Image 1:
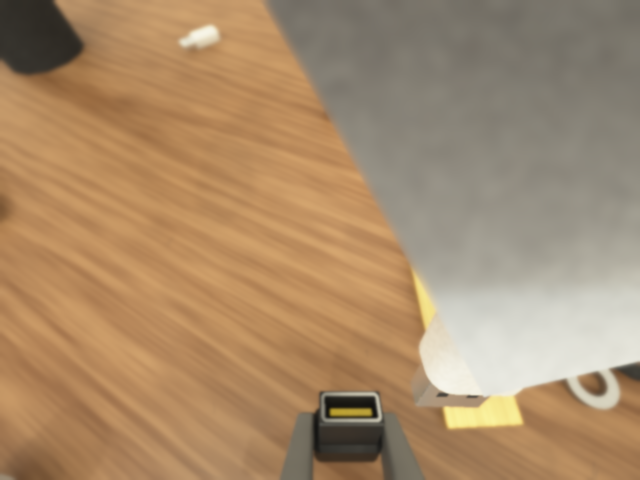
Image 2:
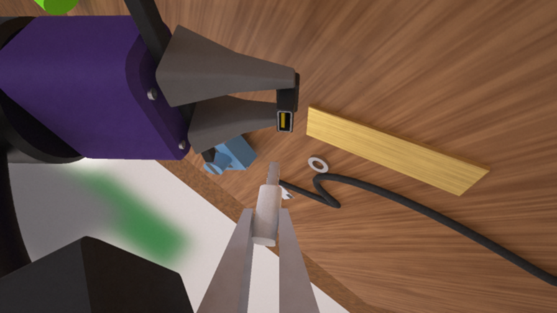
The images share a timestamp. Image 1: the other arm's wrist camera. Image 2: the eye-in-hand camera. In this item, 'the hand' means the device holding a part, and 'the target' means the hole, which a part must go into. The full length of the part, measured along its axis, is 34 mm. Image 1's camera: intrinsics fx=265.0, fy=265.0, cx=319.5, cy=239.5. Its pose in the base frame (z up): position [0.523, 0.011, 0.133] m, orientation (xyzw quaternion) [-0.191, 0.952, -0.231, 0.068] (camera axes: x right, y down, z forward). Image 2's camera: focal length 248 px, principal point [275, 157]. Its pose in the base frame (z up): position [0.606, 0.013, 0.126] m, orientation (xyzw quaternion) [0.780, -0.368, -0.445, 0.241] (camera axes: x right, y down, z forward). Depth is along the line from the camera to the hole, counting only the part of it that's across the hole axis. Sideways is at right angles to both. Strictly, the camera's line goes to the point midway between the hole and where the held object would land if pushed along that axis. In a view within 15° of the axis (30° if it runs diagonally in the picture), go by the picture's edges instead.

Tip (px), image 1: [443, 394]
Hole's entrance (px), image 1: [350, 406]
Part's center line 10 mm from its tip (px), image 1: [461, 370]
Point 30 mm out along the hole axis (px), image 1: [363, 332]
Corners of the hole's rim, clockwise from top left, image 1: [324, 395], [375, 395], [379, 418], [324, 418]
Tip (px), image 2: [275, 167]
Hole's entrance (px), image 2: [284, 122]
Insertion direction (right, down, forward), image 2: [0.11, -0.84, 0.54]
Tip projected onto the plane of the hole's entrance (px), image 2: [278, 143]
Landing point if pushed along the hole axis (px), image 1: [425, 422]
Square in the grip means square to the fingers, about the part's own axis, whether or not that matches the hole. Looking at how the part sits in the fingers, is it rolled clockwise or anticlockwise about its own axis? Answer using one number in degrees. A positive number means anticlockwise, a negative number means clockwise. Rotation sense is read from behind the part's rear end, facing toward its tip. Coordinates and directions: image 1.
0
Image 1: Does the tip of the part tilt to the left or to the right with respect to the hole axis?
Left
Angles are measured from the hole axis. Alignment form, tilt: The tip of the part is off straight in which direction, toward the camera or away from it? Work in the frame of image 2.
The tip is off straight by 2° toward the camera.
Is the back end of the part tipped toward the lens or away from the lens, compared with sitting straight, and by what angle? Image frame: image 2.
Away from the lens, 2°
